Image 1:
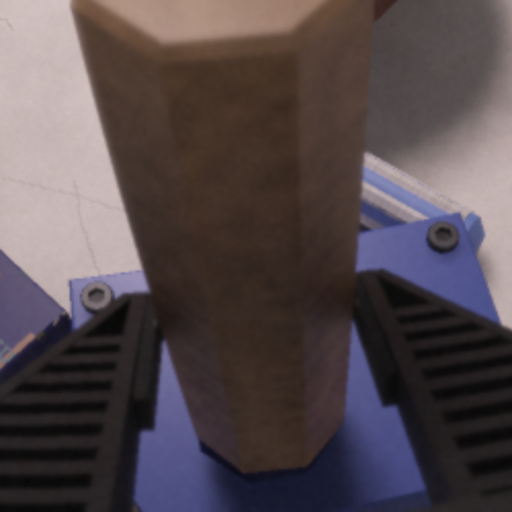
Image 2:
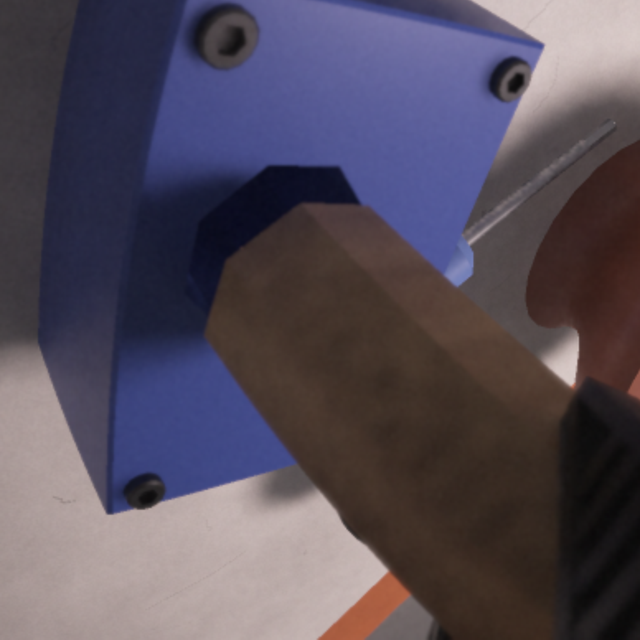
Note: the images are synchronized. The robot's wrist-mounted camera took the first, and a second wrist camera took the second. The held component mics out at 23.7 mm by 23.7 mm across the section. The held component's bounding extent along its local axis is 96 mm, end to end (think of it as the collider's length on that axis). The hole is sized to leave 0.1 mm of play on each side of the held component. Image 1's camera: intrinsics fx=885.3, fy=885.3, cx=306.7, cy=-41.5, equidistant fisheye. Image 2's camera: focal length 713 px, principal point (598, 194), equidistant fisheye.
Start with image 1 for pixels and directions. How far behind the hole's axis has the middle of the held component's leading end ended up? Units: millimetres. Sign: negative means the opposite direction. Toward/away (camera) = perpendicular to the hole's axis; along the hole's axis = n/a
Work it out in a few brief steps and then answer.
Image 1: tip at (267, 405), hole at (265, 413)
Image 2: tip at (297, 287), hole at (279, 251)
Let g be the gap along the axis, d the offset away from image 1's camera, and s the offset to the right in image 1
s ≈ 0.6 mm
In image 1 it looks 1.3 mm out along the axis: 0.32 g + 0.95 d - 0.01 s = 1.3
In image 2 it looks 4.4 mm out along the axis: 0.73 g + 0.52 d + 0.45 s = 4.4
Solving: g = 6.2 mm, d = -0.7 mm
Answer: -0.7
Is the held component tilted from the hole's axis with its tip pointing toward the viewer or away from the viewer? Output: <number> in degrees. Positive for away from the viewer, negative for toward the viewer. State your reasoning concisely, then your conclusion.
Tip at (267, 405)
50 mm back along its center line: (249, 249)
If it were straight, that would be at (251, 266)
The difference has a component of 18.1 px away from the viewer
At about 7.45 px/mm, that's 18.1 / 7.45 = 2.4 mm
Its tail end leans asin(2.4 / 50) = 3° that way, so its tip points toward the viewer
Answer: -3
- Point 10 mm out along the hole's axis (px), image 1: (262, 394)
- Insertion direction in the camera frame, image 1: [0.00, 0.74, 0.67]
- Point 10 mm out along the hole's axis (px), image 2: (319, 303)
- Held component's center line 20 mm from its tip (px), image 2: (402, 404)
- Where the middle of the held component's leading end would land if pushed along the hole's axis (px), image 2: (272, 255)
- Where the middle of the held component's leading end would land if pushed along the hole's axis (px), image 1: (268, 416)
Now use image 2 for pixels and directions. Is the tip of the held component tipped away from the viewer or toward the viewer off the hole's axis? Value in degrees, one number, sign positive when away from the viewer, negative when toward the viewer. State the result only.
-2
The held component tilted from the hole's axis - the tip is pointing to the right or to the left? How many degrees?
Left, 2°
